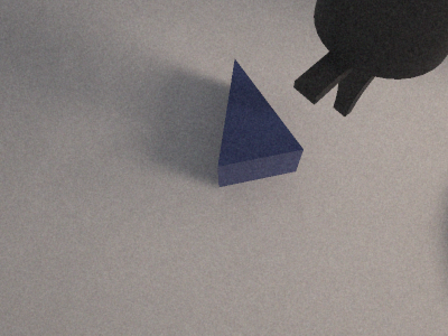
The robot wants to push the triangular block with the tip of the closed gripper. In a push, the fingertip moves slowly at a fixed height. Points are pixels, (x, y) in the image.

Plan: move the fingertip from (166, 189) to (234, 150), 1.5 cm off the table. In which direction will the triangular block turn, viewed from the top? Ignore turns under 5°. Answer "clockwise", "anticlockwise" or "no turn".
anticlockwise
